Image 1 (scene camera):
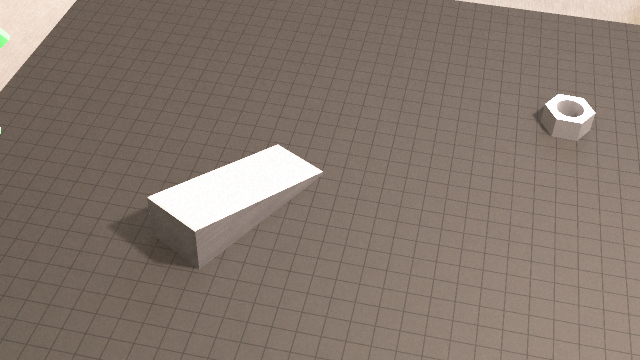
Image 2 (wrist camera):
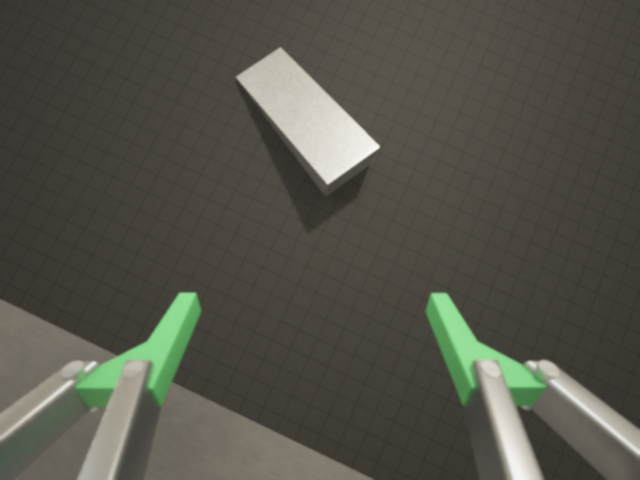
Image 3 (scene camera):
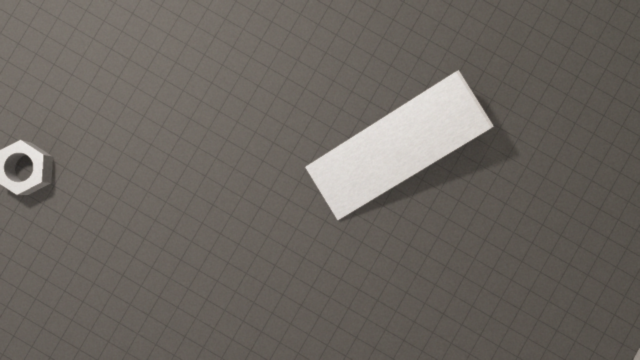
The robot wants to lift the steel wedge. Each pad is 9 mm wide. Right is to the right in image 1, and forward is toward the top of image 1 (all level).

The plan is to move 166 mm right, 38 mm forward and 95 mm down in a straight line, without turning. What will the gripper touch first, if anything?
Nothing
